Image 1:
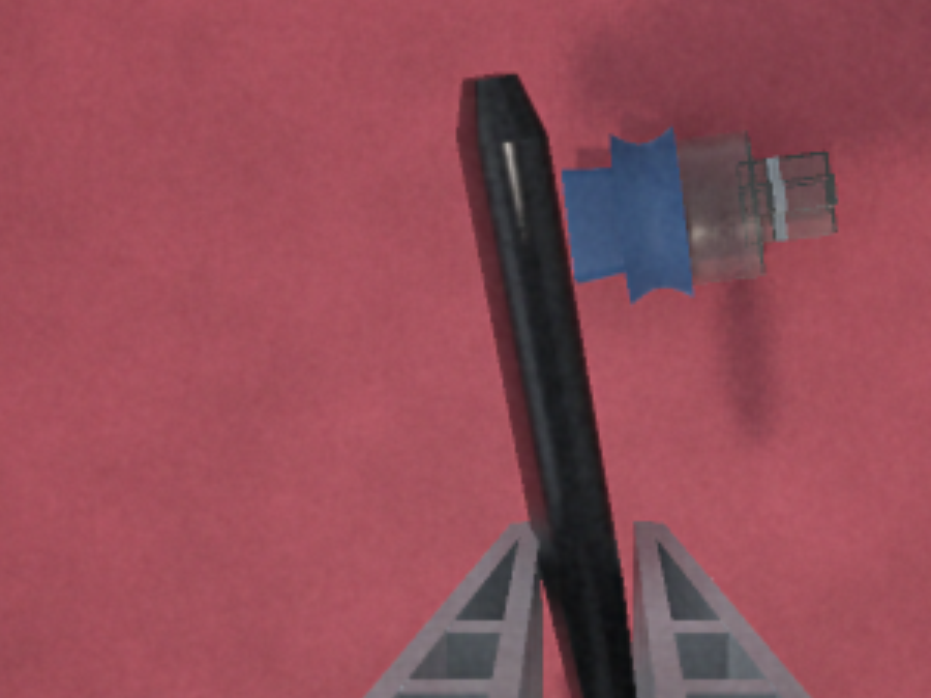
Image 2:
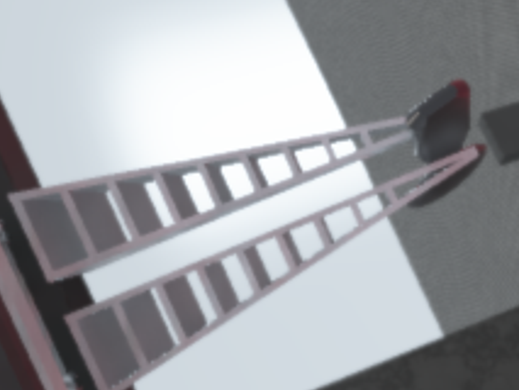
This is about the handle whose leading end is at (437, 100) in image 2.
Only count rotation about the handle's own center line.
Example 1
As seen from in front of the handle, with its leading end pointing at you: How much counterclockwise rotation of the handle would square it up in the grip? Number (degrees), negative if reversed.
-14
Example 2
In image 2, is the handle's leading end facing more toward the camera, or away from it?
toward
